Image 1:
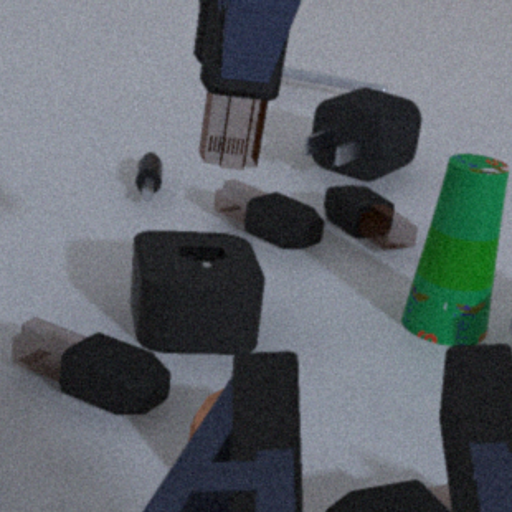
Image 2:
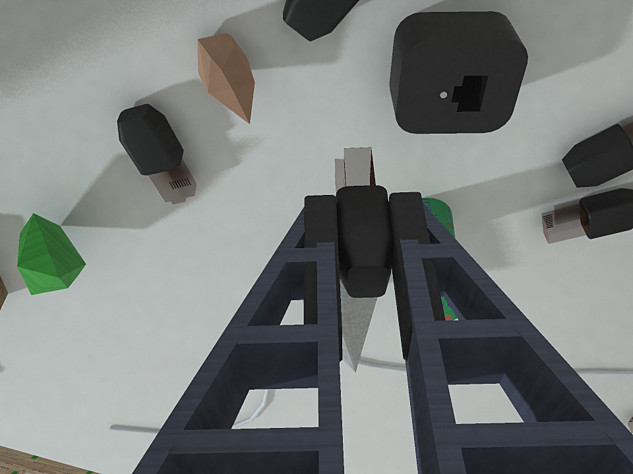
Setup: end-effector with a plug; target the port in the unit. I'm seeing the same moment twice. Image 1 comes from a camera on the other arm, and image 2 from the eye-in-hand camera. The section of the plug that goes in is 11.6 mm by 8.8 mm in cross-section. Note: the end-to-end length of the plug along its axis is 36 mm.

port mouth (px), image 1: [201, 252]
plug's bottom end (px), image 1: [227, 160]
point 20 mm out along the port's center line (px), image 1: [208, 176]
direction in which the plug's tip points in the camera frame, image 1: [-0.17, 0.84, 0.52]
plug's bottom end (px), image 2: [357, 165]
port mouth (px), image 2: [472, 94]
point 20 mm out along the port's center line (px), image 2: [487, 133]
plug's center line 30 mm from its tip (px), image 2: [365, 258]
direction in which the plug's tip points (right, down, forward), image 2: [0.00, -0.75, 0.66]
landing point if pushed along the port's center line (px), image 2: [348, 88]
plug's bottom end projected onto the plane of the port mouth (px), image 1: [212, 315]
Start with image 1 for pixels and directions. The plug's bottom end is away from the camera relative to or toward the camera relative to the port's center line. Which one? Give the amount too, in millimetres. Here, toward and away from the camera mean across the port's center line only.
toward, 37 mm
